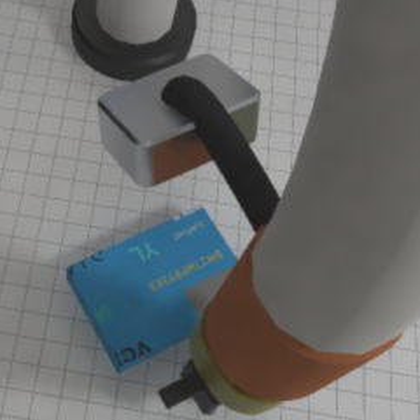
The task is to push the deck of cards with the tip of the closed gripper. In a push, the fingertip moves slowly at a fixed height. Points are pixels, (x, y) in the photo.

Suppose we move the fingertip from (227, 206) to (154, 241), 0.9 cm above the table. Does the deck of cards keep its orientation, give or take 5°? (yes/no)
no
